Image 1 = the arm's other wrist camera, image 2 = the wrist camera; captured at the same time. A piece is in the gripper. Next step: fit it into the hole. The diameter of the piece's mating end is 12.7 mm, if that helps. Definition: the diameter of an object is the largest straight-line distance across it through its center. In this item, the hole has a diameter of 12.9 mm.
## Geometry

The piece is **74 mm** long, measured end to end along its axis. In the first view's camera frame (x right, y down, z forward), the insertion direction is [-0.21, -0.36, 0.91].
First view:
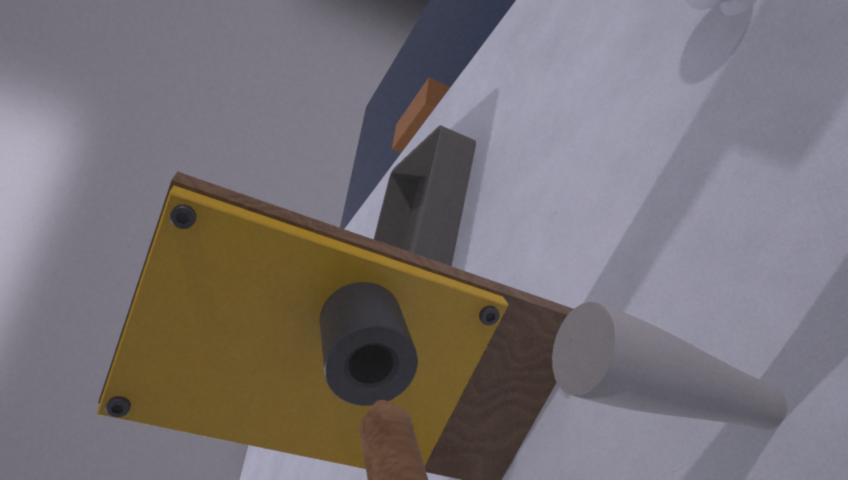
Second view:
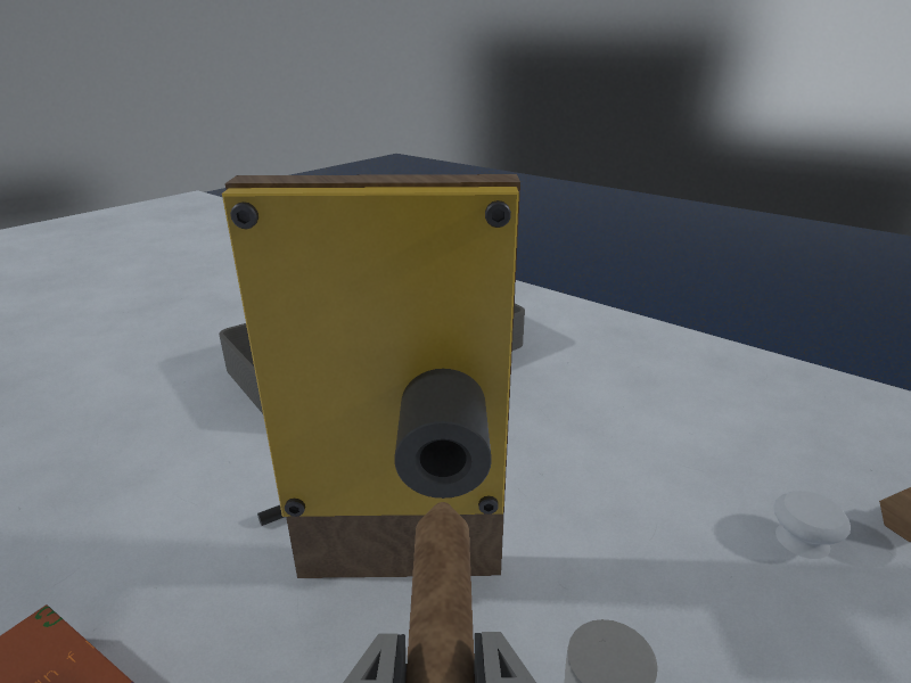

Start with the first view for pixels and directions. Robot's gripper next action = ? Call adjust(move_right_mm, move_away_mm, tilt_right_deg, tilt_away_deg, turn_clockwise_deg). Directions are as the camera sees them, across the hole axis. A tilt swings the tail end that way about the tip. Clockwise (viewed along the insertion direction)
adjust(0.0, 0.0, 0, 0, 0)
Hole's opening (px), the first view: x=371, y=367
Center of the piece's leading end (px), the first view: x=380, y=406
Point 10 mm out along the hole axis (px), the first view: x=376, y=388
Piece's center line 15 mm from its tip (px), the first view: x=390, y=447
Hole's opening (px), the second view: x=443, y=462
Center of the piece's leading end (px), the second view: x=442, y=508
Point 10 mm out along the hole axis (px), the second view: x=442, y=486
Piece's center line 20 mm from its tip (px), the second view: x=441, y=573
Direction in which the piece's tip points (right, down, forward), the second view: [-0.01, -0.48, 0.88]
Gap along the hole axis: 18.2 mm
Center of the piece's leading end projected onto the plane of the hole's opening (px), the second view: x=442, y=462
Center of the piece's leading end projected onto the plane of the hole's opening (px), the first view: x=371, y=367
